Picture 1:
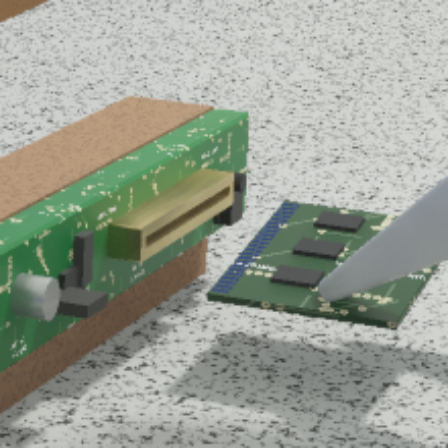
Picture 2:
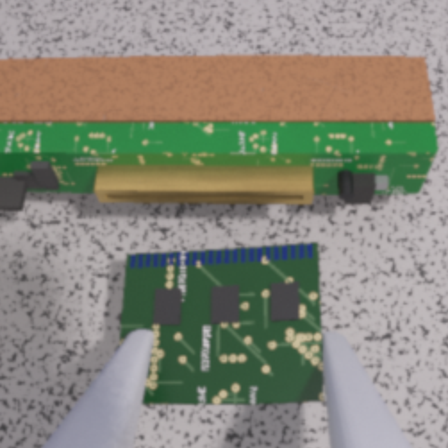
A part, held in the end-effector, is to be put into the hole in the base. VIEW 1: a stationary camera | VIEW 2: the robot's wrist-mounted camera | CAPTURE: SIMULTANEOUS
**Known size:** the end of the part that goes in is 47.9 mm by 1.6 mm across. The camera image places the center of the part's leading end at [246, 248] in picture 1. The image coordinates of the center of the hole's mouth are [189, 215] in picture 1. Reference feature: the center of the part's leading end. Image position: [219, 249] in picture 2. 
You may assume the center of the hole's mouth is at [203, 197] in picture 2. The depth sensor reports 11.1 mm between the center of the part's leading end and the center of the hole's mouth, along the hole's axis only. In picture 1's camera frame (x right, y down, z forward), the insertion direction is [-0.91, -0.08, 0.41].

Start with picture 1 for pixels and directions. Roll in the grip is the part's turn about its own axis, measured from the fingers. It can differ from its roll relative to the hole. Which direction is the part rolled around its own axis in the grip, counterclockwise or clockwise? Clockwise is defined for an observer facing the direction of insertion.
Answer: counterclockwise
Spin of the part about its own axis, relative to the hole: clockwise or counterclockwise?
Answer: counterclockwise
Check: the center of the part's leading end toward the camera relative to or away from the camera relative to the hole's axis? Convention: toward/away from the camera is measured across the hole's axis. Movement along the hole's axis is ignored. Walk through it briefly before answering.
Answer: Picture 1: leading end at [246, 248], hole at [189, 215]
Picture 2: leading end at [219, 249], hole at [203, 197]
Let g be the gap along the axis, d the offset away from picture 1's camera, and s the offset downward in picture 1
s ≈ 4.8 mm
In picture 1 it looks 12.3 mm out along the axis: 0.95 g + 0.33 d = 12.3
In picture 2 it looks 4.7 mm across the axis (right is positive): 0.99 d - 0.16 s = 4.7
Solving: g = 11.0 mm, d = 5.5 mm
So: away
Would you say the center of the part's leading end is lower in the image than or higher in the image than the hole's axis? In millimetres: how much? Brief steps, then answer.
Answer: Leading end at [246, 248], hole at [189, 215]
Gap along the axis ≈ 11.1 mm
Pushed straight in, it lands at [194, 240]
Its miss has a component of 24.0 px down in the image
Scale that way ≈ 4.99 px/mm
Offset = 24.0 / 4.99 = 4.8 mm
So: lower, 4.8 mm
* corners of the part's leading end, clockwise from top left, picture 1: [283, 200], [283, 208], [207, 299], [207, 292]
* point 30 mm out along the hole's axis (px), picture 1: [332, 236]
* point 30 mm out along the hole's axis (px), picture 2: [197, 317]
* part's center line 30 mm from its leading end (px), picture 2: [217, 371]
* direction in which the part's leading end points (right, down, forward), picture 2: [-0.01, -0.84, 0.54]
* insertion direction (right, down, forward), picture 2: [0.00, -0.84, 0.54]
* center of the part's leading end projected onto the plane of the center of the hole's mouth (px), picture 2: [221, 208]
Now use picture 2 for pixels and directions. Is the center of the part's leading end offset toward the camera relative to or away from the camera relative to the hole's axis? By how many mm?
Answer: away, 5.7 mm
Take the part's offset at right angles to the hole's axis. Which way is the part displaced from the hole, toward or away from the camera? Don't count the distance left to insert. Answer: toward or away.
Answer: away
